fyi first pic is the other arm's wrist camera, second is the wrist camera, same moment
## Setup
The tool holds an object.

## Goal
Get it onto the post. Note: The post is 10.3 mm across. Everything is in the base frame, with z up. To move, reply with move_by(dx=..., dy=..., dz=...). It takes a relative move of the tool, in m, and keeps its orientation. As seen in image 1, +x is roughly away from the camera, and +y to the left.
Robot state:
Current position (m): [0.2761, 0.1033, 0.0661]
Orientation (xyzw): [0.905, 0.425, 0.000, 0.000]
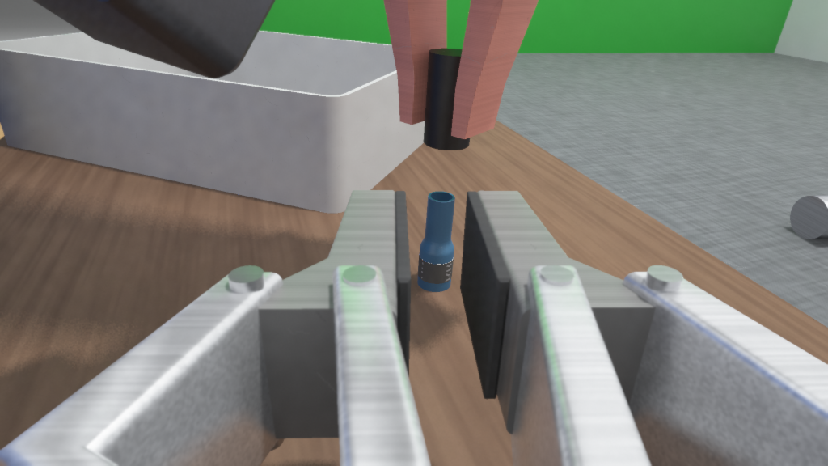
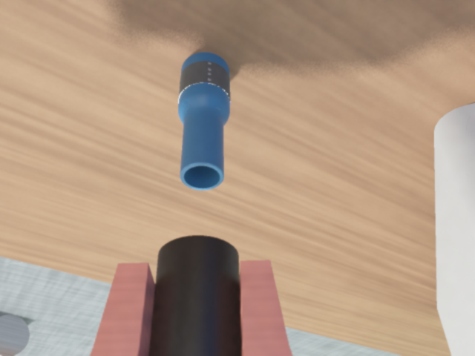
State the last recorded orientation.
[0.905, 0.425, 0.000, 0.000]
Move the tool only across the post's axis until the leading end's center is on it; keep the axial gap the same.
move_by(dx=0.0002, dy=0.0000, dz=0.0000)
